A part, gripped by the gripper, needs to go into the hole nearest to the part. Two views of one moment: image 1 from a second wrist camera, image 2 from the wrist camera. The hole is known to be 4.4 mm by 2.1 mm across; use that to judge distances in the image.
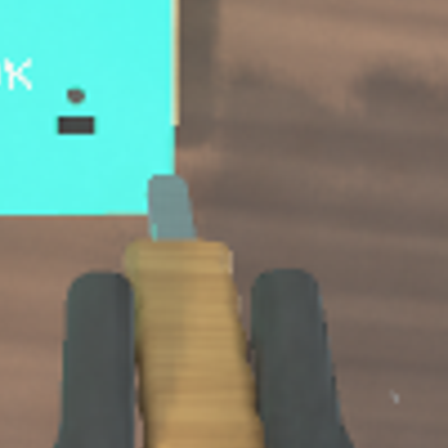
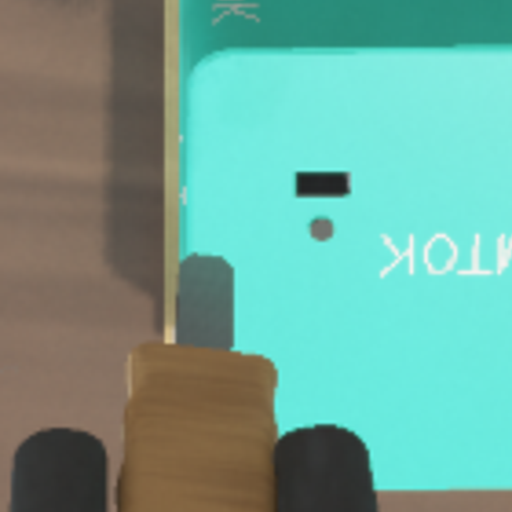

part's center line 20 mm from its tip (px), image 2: (199, 447)
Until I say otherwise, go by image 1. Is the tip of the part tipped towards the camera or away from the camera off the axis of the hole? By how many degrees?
0°
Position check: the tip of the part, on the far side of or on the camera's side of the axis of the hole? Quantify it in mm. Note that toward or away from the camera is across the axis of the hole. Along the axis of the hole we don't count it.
camera's side, 0.2 mm
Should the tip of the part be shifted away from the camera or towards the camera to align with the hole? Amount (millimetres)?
away, 0.2 mm
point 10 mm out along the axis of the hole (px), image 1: (73, 182)
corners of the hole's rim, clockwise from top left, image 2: (294, 172), (350, 172), (350, 195), (294, 196)
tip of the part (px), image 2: (206, 259)
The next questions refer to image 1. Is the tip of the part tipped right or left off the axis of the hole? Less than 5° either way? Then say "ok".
ok
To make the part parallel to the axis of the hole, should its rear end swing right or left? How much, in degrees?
left, 4°
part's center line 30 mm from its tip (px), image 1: (196, 391)
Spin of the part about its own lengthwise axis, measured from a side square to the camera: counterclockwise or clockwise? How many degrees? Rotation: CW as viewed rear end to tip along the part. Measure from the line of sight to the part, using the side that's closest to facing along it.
Hard to tell from this view: somewhere between 42° clockwise and 8° clockwise. A closer look or another angle would help.
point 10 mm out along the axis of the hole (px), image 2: (335, 262)
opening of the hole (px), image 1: (76, 125)
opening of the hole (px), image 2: (322, 184)
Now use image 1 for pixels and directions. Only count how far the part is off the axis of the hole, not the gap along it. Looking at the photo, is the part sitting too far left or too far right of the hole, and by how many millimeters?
Too far right, 9.5 mm
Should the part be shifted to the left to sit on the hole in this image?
Yes
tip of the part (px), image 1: (164, 177)
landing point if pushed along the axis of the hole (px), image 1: (162, 124)
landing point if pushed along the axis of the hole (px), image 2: (200, 186)
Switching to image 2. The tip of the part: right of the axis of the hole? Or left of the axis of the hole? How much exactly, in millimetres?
left, 9.4 mm
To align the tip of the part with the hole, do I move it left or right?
right
